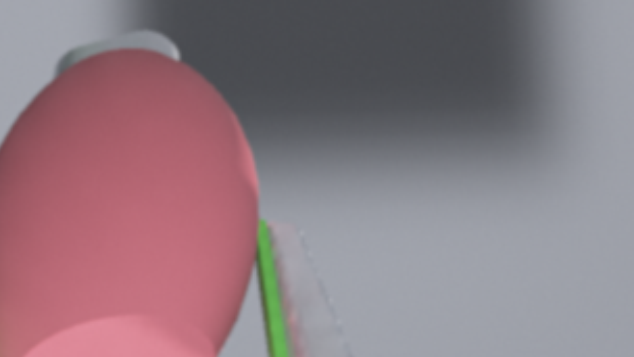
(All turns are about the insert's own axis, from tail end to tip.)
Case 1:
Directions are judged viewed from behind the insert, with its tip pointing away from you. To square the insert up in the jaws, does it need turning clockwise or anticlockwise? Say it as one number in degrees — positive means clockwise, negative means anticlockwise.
+15
